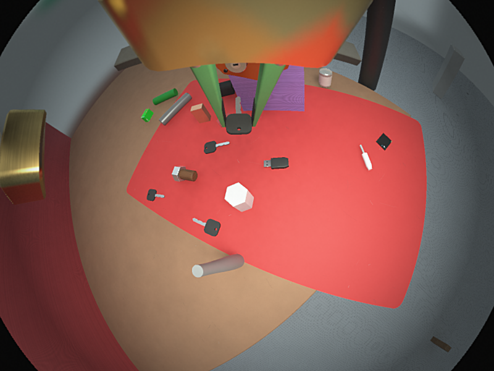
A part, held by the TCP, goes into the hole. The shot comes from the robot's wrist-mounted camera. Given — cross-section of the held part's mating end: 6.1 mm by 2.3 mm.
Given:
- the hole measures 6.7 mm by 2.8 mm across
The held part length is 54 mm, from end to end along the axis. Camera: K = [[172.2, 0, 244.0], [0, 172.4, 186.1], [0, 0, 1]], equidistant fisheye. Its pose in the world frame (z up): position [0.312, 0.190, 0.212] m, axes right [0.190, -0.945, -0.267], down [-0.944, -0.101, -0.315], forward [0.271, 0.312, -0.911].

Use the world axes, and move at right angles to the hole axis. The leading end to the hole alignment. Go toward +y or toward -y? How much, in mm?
3.2 mm +y
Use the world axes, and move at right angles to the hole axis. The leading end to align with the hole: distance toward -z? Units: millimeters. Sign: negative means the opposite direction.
-25.2
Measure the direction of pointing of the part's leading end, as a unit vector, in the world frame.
[0.97, 0.23, 0.02]
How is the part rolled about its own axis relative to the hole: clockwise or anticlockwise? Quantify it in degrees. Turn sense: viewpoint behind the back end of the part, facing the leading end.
Hard to tell from this view: probably between 34° clockwise and 25° anticlockwise. I'd look again from closer, or from another side.
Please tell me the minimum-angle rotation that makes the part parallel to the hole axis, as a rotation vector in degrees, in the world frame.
[0, 1, -13]
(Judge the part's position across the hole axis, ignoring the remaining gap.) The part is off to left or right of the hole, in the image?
Right
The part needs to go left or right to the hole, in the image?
Left
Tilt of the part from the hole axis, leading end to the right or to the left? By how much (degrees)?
12° left
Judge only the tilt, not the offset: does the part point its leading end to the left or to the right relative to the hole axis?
Left
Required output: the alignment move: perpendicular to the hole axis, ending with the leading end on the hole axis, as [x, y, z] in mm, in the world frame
[0.0, 3.2, 25.2]
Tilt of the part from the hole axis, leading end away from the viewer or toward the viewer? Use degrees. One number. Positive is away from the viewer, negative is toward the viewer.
+6
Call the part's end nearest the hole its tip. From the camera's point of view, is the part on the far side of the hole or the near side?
The far side
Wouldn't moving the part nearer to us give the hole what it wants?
Yes
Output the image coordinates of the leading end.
(238, 97)
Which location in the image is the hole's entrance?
(235, 64)
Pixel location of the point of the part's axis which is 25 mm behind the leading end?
(238, 112)
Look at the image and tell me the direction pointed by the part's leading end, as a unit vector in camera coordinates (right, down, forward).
[-0.03, -0.95, 0.32]
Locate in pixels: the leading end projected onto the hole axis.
(228, 81)
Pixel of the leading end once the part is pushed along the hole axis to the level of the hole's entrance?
(244, 79)
